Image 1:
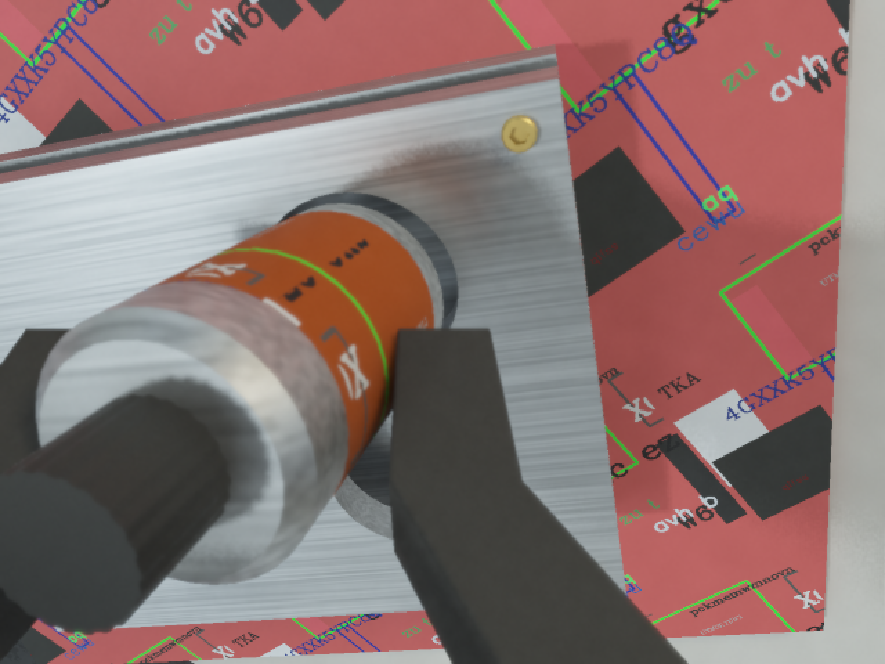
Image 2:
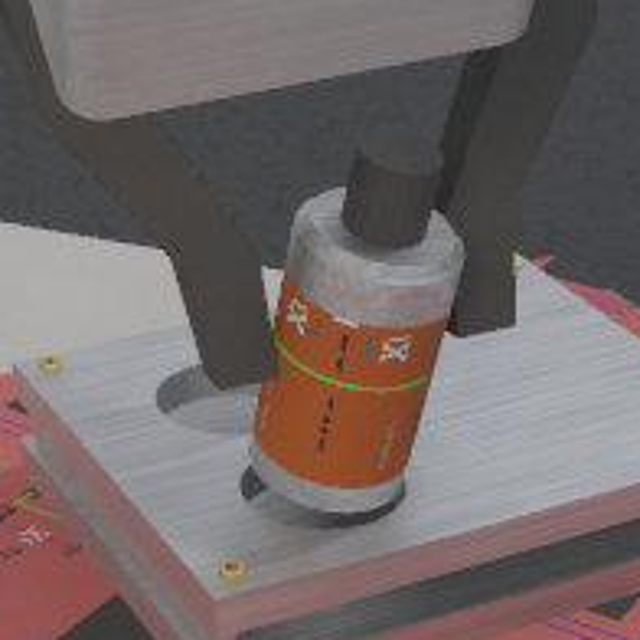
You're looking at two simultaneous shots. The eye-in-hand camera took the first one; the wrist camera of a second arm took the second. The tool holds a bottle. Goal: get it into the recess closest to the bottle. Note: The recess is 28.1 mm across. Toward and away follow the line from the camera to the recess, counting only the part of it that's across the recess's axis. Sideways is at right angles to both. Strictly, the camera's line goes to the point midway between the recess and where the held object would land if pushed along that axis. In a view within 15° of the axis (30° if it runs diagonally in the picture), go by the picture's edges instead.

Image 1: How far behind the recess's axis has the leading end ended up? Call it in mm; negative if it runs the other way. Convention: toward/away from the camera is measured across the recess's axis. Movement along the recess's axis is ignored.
0
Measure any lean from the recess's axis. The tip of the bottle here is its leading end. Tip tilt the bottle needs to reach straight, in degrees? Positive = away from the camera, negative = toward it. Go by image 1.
-5°
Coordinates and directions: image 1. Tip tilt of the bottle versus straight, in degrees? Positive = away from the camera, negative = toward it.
+5°
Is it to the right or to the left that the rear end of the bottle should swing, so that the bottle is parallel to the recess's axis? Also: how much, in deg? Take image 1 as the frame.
11 degrees right
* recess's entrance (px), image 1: (357, 289)
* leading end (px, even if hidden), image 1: (353, 296)
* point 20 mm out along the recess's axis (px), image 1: (323, 365)
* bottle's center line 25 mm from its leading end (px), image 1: (272, 367)
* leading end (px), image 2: (324, 472)
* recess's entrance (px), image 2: (323, 484)
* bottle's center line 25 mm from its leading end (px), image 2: (354, 345)
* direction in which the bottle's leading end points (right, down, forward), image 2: [-0.20, 0.69, 0.70]
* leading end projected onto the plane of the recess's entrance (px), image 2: (323, 484)
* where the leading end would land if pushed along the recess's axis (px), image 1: (357, 288)
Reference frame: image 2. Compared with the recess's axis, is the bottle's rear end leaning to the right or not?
yes
